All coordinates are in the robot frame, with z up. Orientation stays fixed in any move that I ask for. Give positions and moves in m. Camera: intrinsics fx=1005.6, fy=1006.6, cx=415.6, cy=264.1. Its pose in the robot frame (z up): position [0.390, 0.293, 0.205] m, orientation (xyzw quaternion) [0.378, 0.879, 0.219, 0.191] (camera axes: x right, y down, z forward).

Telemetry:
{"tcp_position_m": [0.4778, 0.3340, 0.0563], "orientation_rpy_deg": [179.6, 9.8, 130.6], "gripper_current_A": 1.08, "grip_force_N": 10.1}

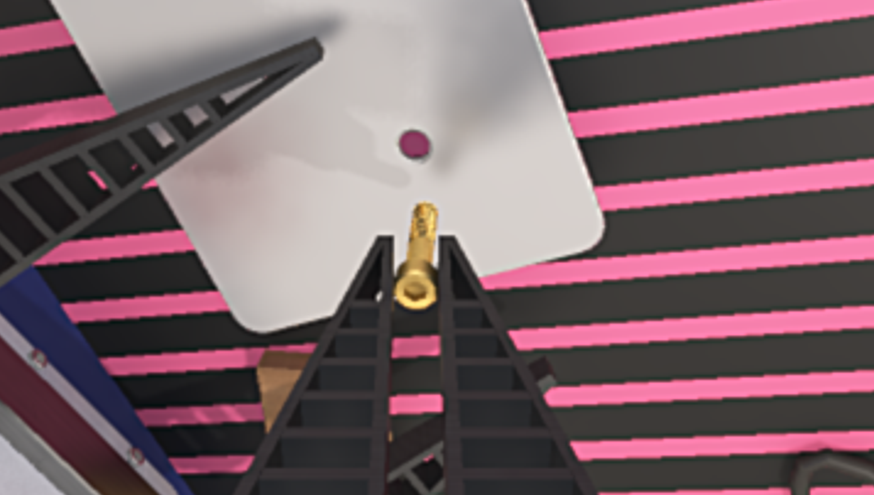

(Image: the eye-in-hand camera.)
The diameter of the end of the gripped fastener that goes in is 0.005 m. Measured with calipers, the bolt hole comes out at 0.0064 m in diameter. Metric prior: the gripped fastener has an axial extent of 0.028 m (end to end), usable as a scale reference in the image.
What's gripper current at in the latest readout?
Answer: 1.08 A

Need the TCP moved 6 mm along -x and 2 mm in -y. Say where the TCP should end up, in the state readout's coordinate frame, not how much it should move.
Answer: [0.4718, 0.3320, 0.0563]
